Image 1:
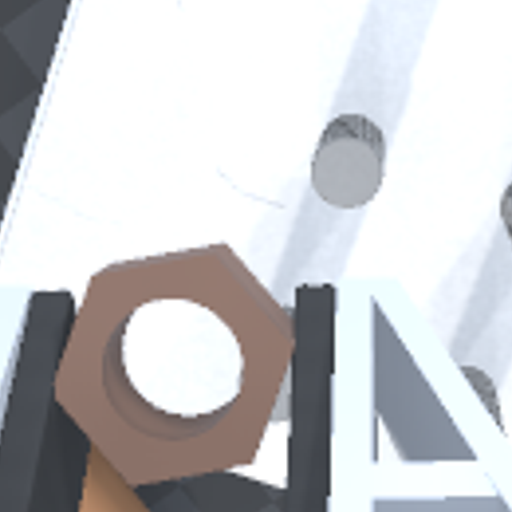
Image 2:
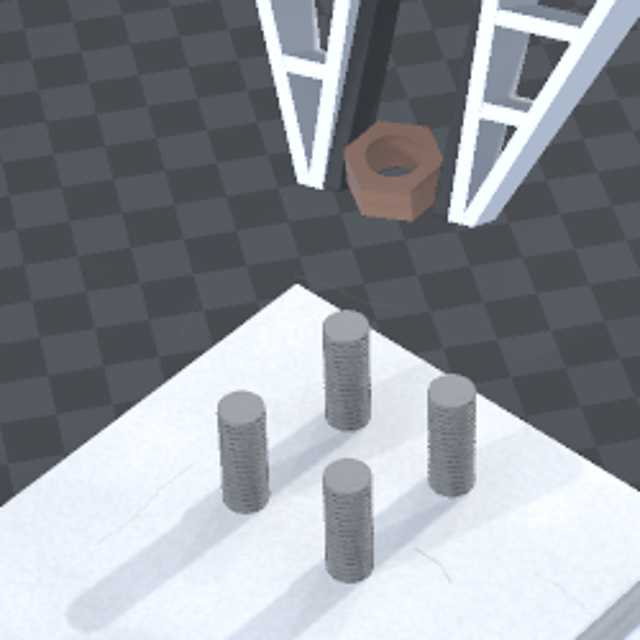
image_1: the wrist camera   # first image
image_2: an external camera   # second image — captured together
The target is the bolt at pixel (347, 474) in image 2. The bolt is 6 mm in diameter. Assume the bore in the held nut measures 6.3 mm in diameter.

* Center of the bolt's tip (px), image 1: (346, 173)
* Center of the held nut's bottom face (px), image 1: (188, 349)
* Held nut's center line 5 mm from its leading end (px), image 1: (172, 369)
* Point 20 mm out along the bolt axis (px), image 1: (337, 221)
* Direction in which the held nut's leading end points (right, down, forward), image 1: [0.01, -0.02, 1.00]
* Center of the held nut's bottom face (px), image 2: (396, 187)
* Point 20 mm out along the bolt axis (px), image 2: (343, 352)
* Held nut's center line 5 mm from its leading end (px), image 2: (394, 156)
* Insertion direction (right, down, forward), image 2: [0.02, 0.77, 0.64]
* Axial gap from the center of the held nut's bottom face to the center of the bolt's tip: 46 mm
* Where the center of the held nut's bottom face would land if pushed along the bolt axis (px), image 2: (400, 482)
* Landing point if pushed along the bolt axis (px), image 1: (268, 188)
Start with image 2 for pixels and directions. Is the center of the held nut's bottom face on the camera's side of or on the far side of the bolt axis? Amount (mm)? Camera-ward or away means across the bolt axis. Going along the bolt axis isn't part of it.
1 mm to the camera's side
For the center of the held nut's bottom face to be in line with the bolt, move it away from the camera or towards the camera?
Away
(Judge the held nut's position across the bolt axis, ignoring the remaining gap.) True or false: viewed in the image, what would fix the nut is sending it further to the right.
False
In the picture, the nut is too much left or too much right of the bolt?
Too much right
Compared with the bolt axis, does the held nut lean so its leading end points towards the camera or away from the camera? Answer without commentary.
Away
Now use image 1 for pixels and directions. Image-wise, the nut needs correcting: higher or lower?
Higher
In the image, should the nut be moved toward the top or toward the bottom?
Top
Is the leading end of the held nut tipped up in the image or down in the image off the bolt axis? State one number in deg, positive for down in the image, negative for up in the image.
6
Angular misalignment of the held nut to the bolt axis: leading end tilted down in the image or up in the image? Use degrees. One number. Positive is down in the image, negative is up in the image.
6
